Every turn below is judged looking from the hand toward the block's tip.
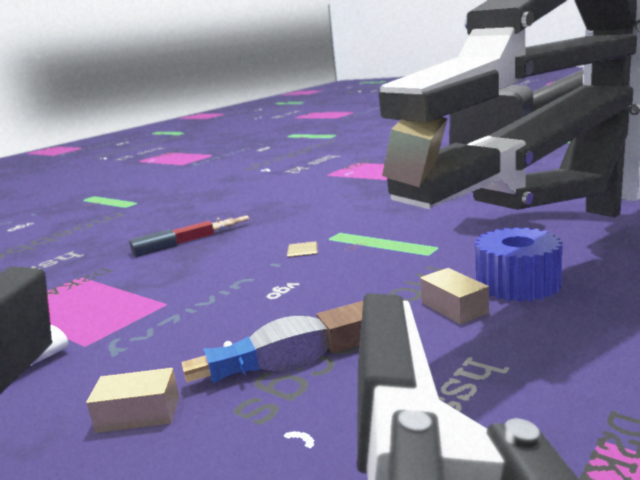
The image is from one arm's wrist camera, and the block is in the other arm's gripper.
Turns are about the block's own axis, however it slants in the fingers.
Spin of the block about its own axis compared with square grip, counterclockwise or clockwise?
counterclockwise
